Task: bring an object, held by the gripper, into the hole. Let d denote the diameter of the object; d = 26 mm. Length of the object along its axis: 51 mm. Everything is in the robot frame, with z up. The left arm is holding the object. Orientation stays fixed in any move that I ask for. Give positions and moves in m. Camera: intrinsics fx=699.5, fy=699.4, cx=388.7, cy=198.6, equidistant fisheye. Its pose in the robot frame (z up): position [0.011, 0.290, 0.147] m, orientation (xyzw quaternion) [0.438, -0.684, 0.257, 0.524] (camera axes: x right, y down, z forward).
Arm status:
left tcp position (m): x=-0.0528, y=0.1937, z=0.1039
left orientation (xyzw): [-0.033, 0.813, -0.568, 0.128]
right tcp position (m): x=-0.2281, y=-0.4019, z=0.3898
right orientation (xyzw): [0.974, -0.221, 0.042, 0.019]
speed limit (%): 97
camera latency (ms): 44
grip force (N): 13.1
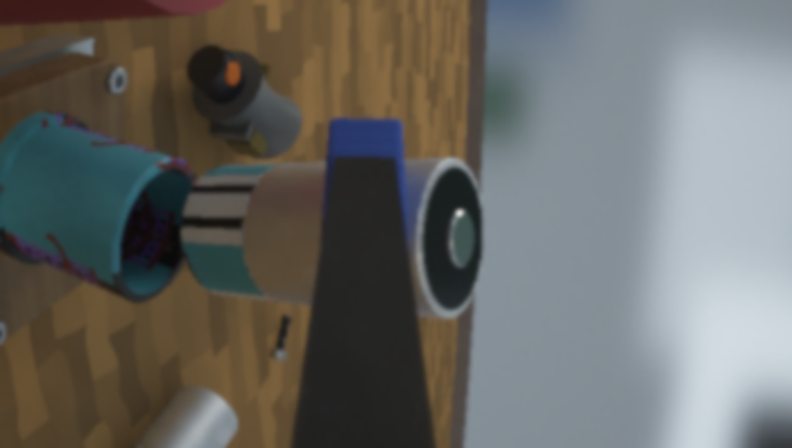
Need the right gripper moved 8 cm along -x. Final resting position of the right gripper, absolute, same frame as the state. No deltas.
x=-0.3081, y=-0.4019, z=0.3898
